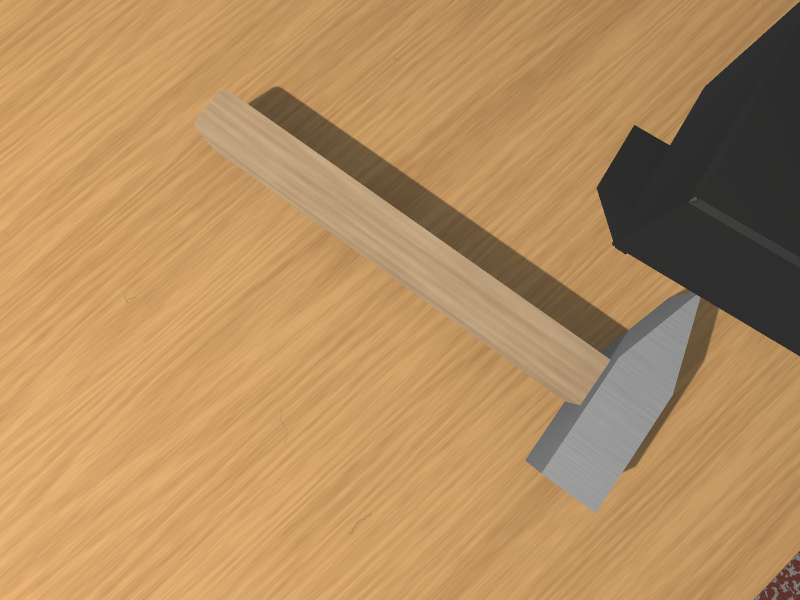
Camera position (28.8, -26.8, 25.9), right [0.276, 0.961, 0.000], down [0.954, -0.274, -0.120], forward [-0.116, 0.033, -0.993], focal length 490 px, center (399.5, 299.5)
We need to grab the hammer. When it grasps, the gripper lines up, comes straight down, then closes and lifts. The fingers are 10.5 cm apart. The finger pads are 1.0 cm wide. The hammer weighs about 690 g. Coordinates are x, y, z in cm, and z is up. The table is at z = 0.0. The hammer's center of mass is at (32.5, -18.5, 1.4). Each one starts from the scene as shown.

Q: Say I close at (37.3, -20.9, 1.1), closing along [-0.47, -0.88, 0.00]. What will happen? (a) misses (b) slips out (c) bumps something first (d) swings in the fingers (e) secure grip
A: b

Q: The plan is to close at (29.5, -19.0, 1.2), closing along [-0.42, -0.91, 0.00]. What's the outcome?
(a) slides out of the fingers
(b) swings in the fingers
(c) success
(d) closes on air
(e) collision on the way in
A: e
